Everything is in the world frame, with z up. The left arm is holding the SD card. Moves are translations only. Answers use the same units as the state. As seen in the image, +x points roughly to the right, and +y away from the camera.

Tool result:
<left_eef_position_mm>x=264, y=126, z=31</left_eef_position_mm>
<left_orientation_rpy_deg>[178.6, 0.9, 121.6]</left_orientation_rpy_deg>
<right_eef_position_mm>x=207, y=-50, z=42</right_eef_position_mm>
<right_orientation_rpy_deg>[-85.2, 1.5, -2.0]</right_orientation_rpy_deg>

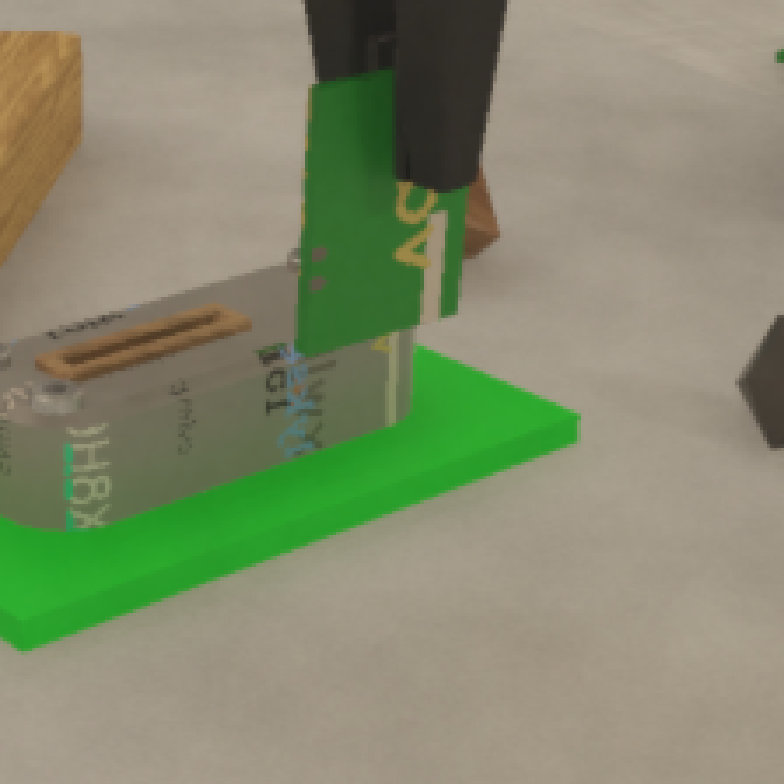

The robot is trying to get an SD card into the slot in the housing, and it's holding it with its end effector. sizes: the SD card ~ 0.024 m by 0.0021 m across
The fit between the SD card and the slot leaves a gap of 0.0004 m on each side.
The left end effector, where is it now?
x=264, y=126, z=31
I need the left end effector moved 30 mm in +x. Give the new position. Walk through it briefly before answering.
Now at x=264, y=126, z=31
Move by x=30, y=0, z=0
x: 264 + 30 = 294
y: 126 + 0 = 126
z: 31 + 0 = 31
Answer: x=294, y=126, z=31
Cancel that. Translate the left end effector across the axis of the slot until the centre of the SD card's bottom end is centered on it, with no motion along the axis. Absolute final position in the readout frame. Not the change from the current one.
x=239, y=150, z=31
